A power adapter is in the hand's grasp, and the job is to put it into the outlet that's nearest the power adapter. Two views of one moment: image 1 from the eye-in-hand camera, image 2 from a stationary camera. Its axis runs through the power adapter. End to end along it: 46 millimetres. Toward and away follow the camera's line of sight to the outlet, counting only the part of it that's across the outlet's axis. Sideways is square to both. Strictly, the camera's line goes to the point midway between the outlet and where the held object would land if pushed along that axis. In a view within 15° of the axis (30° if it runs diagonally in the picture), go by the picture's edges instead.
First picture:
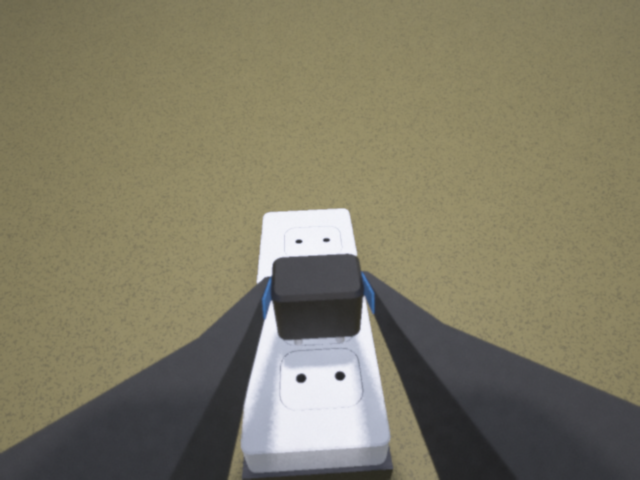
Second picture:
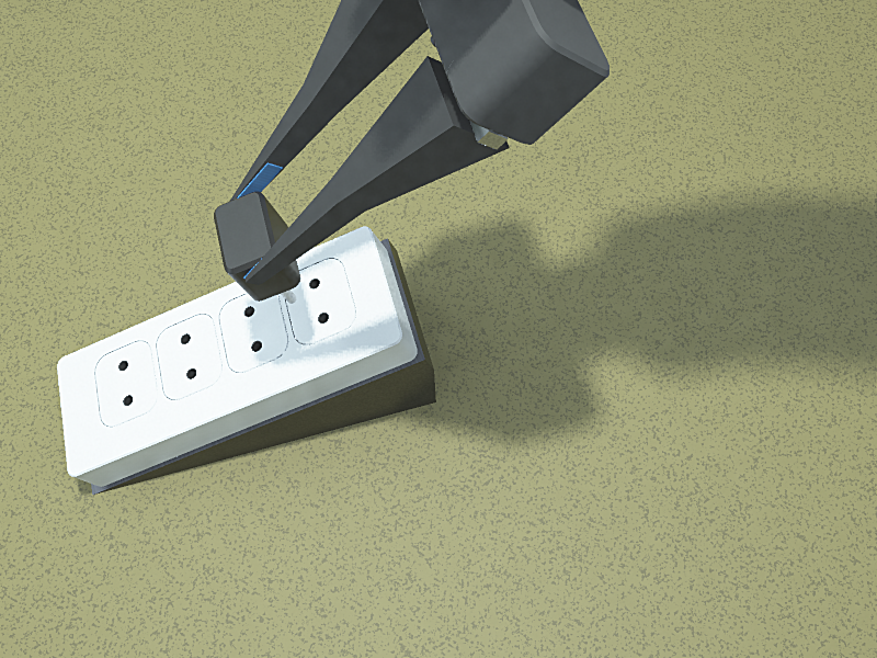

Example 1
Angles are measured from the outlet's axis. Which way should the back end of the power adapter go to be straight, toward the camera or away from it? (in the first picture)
Away from the camera, by 3°.
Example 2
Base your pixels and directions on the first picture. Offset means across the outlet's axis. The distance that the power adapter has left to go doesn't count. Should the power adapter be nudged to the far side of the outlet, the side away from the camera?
No
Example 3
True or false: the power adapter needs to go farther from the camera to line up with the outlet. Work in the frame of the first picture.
False
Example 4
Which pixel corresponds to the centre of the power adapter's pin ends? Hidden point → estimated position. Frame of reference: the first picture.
(319, 340)
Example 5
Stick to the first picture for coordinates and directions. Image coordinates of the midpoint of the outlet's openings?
(320, 377)
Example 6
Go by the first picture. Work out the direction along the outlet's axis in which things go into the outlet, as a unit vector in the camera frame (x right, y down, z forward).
[0.02, 0.76, 0.64]
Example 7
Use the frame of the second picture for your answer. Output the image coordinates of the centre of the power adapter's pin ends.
(288, 281)
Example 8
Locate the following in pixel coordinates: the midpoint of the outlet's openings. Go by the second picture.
(318, 300)
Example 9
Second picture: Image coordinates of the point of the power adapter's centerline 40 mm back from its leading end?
(249, 237)
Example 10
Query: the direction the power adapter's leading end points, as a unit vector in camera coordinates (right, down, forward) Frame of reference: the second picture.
[0.25, 0.40, 0.88]
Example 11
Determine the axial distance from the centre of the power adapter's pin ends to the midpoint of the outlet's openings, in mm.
24.2 mm
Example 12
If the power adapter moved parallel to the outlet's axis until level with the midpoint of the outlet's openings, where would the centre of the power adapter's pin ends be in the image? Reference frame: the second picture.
(311, 303)
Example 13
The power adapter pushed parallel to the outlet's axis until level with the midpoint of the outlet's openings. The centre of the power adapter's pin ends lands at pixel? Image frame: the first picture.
(320, 369)
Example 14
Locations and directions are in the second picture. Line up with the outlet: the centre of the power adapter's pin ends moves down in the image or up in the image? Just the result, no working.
up
